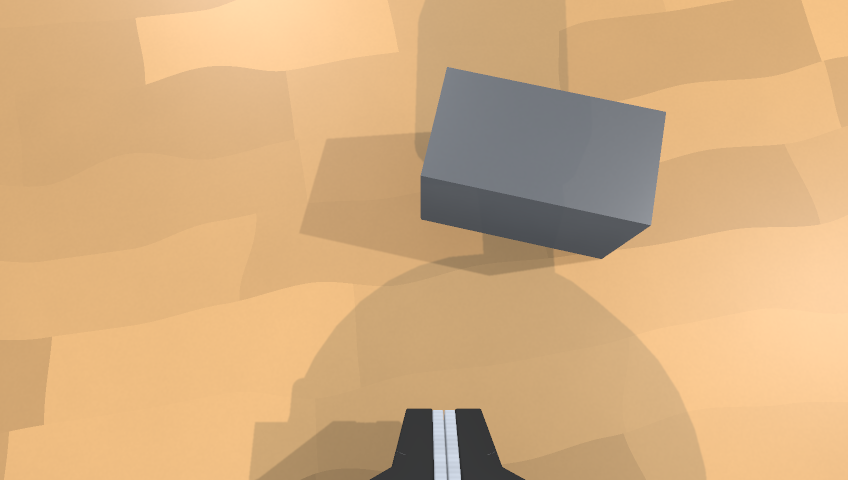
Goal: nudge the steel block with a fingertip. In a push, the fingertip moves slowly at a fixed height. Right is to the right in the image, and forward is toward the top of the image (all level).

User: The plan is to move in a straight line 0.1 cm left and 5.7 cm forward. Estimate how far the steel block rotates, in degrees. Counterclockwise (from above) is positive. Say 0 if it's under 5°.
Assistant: -34
